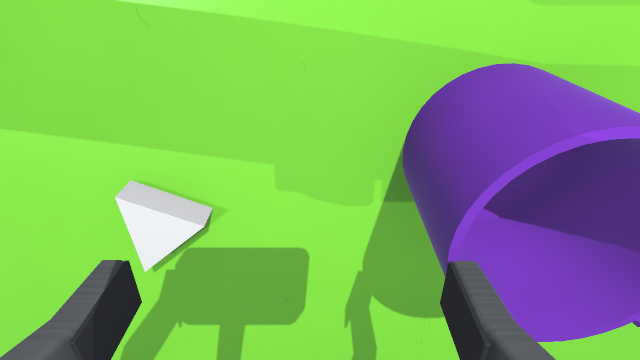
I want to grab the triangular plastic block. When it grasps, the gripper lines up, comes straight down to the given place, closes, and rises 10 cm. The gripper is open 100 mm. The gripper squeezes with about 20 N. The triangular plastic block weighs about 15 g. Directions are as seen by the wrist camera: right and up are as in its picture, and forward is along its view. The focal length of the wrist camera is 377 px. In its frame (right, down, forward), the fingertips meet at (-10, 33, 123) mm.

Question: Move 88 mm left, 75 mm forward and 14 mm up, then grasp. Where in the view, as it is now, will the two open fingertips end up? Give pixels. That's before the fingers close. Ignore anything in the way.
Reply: (38, 215) and (229, 216)

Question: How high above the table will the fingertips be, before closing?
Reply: 10 mm

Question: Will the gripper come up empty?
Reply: No.

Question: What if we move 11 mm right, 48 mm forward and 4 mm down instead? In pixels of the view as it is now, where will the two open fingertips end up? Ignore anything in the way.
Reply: (211, 262) and (432, 263)

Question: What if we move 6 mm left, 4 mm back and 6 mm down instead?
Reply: (111, 304) and (428, 306)

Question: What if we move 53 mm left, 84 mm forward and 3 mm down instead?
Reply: (115, 245) and (297, 245)
